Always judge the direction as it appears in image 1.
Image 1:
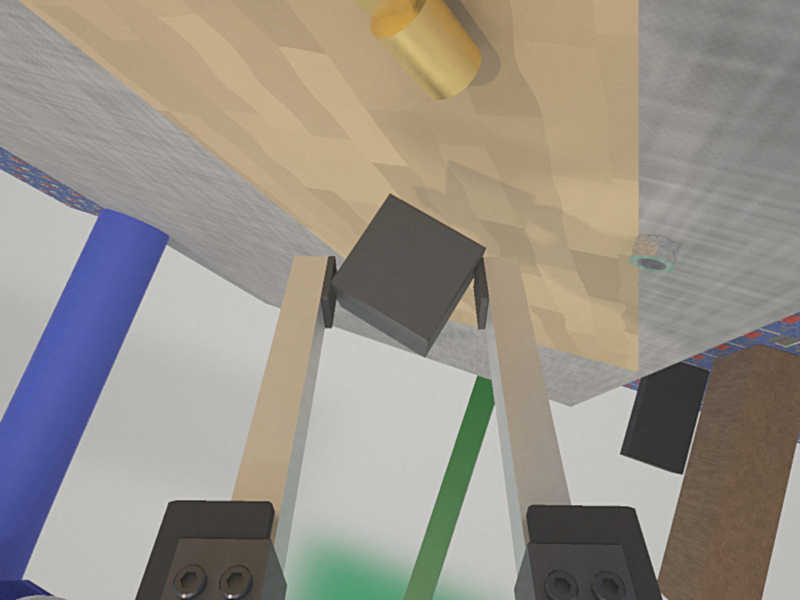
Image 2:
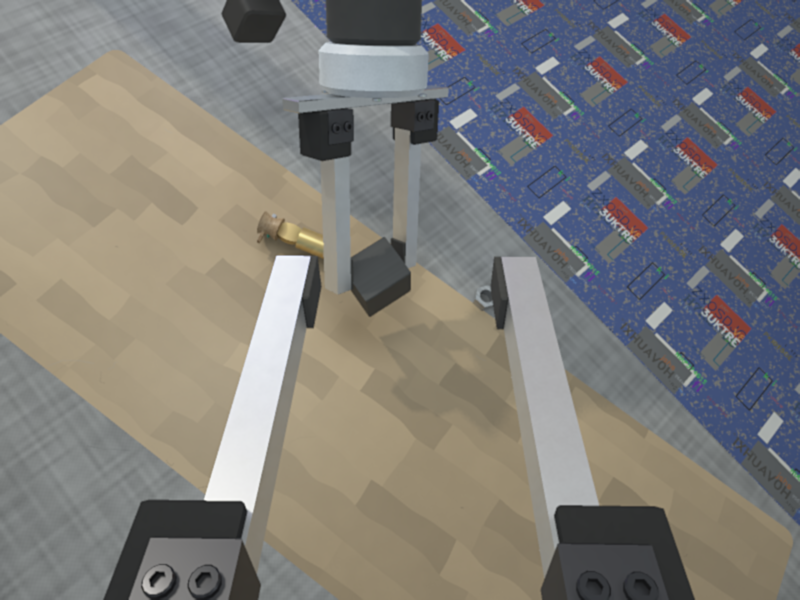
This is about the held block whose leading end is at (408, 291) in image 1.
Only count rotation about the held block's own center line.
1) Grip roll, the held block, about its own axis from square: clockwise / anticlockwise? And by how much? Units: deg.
Clockwise, 31 degrees
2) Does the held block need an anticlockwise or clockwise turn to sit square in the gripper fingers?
Anticlockwise
